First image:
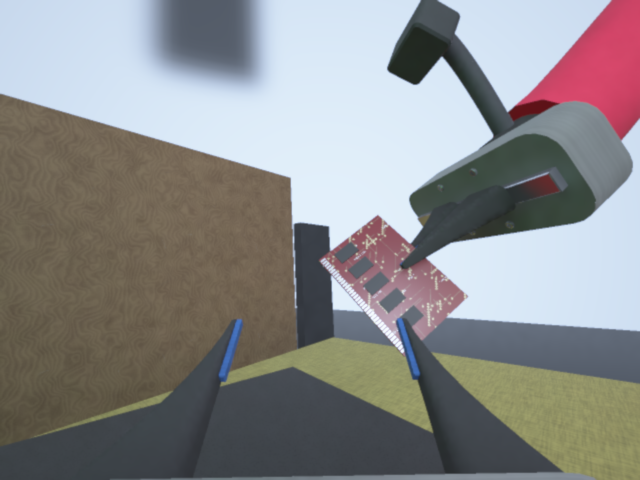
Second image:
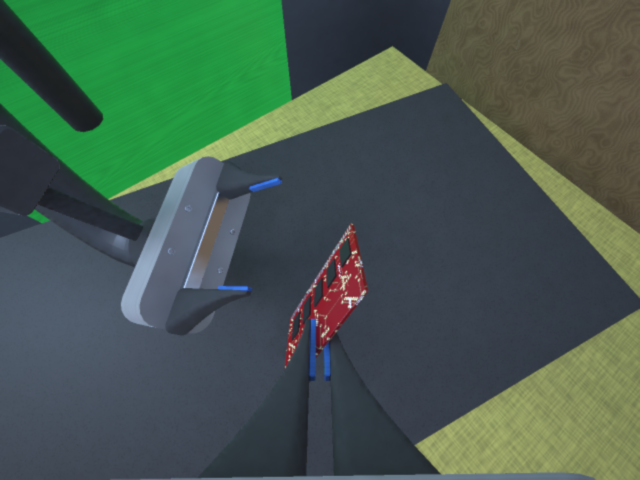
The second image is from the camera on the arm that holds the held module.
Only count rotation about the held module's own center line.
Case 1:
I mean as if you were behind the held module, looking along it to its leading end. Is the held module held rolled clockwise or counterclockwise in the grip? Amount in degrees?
Clockwise, 27.1°
